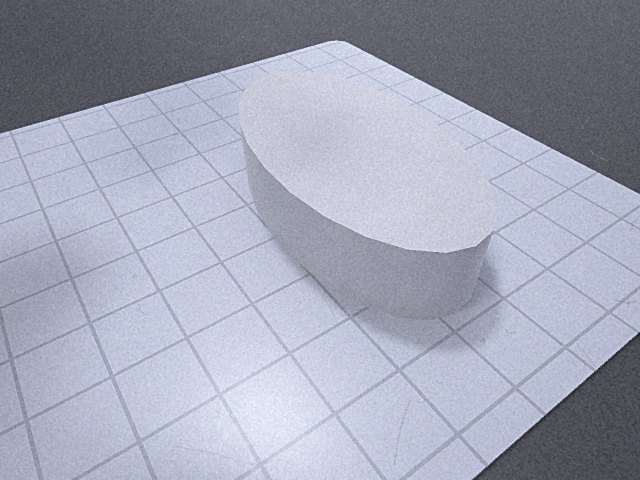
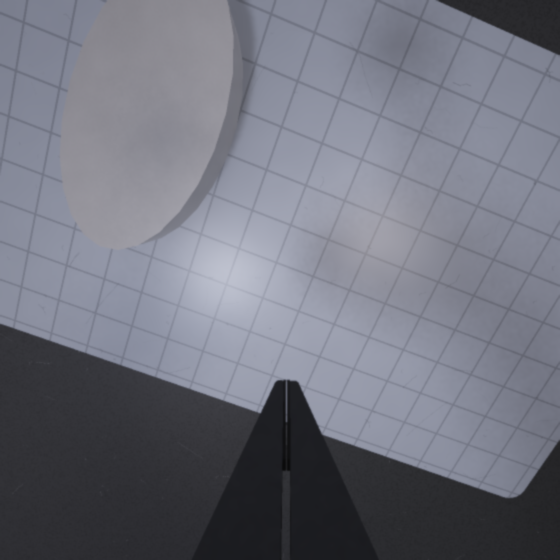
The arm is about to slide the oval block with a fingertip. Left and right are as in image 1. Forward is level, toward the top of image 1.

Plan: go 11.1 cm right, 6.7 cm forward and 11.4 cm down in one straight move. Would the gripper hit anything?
Yes
